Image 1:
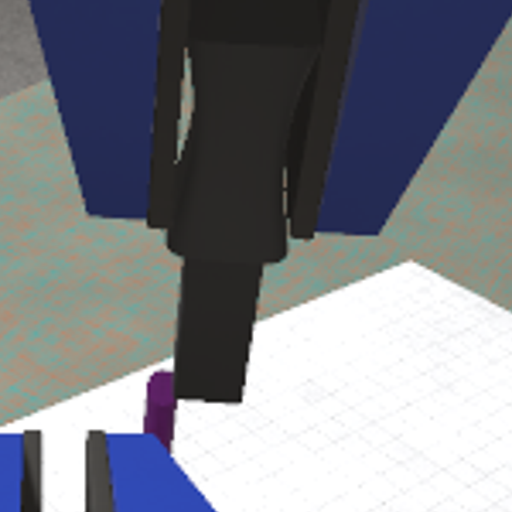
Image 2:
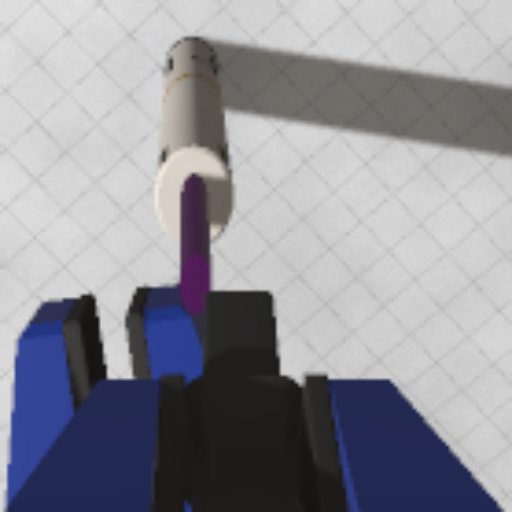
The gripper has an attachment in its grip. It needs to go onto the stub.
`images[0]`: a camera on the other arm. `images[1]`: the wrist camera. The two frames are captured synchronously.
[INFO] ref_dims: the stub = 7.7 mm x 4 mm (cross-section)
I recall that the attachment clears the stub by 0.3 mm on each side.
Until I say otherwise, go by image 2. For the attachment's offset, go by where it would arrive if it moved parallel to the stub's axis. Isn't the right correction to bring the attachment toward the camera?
Yes

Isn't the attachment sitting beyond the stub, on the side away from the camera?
Yes

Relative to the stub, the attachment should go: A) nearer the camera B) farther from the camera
A

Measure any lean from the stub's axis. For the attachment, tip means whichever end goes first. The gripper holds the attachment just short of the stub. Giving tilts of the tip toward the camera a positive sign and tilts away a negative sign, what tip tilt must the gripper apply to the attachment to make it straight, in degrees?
-9°

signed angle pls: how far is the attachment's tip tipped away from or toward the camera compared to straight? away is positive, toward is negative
-9°

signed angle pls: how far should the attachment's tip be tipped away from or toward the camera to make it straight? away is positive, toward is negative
+9°

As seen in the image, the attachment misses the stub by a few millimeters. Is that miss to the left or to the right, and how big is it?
To the right, 4.6 mm
